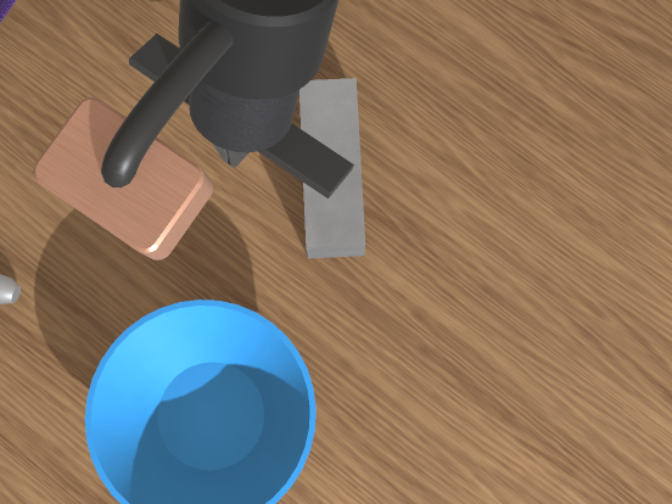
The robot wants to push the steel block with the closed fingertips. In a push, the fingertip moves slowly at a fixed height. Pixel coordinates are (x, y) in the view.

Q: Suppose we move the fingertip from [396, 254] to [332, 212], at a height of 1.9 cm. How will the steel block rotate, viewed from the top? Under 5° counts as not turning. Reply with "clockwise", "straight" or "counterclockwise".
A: clockwise
